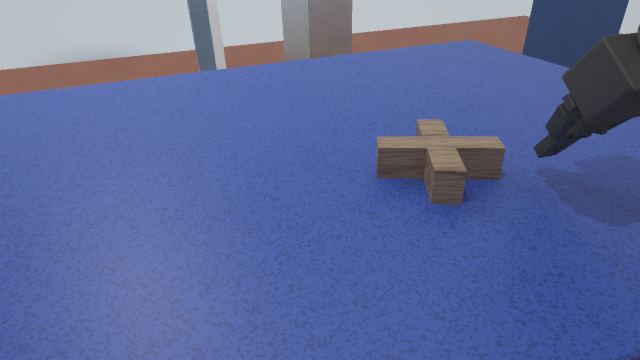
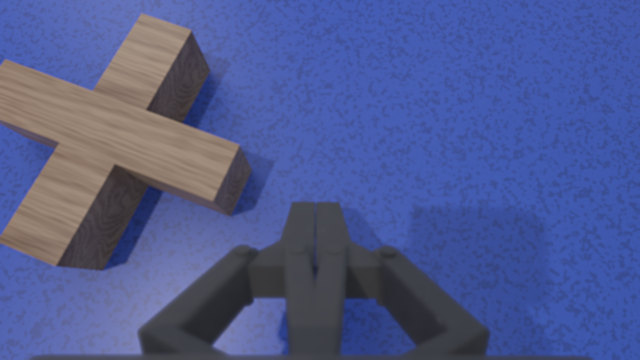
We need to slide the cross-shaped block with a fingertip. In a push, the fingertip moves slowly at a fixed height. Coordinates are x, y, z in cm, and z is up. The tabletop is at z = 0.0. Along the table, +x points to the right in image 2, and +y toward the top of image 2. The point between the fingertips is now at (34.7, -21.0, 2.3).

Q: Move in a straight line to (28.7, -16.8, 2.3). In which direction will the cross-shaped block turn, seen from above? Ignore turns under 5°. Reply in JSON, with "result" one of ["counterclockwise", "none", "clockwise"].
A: {"result": "counterclockwise"}
